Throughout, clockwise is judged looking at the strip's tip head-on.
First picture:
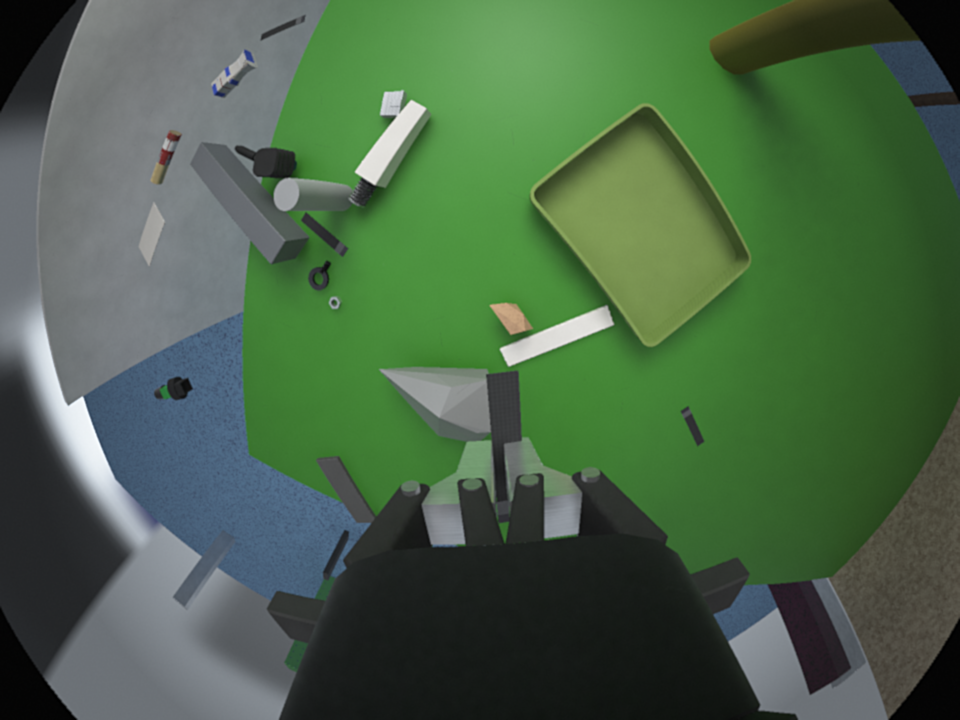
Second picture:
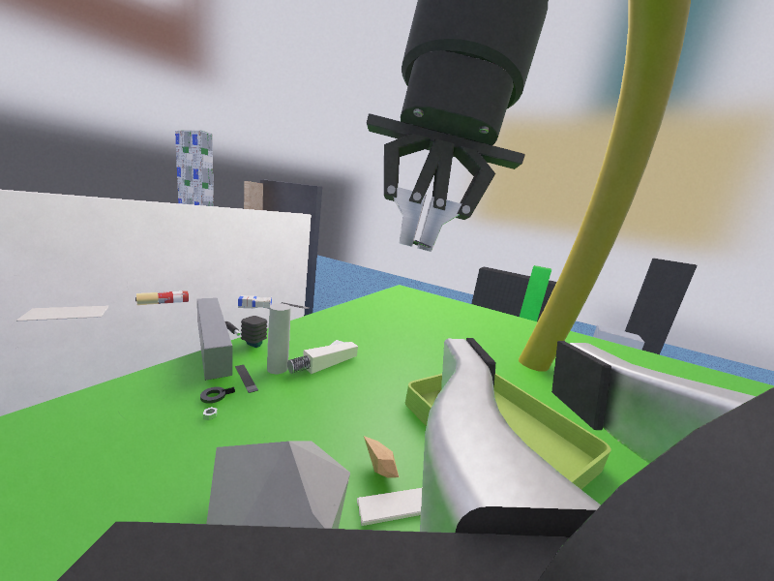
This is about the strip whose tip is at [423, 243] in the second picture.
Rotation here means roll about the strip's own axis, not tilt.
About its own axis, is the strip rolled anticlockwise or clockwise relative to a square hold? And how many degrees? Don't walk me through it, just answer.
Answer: 8° clockwise
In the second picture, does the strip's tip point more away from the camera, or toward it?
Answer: Toward
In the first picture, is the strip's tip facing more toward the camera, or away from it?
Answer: Away
